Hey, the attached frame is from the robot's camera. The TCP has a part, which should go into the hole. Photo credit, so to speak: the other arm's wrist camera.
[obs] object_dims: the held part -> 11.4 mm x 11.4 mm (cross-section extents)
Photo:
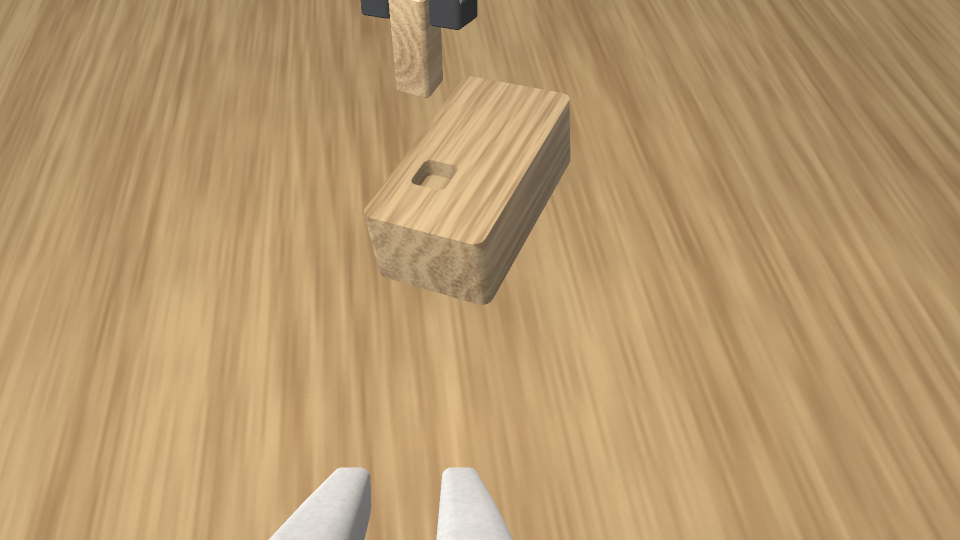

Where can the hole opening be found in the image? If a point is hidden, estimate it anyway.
[434, 174]

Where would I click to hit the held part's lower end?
[420, 85]

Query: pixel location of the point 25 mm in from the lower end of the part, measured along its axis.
[415, 13]

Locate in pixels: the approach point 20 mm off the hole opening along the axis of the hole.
[426, 127]

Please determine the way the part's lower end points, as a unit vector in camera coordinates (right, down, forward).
[0.01, 0.66, 0.76]

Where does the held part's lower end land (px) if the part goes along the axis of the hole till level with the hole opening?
[435, 175]

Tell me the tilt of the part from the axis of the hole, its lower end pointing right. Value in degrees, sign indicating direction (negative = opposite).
-5

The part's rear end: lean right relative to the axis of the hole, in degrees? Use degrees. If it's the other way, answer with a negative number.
5

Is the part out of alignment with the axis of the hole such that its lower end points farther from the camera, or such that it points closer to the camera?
farther

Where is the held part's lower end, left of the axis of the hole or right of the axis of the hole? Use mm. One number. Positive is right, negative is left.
0.2

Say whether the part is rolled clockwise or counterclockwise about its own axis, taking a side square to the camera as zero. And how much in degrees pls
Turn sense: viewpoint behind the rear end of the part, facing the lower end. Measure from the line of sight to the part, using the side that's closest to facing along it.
clockwise, 29°
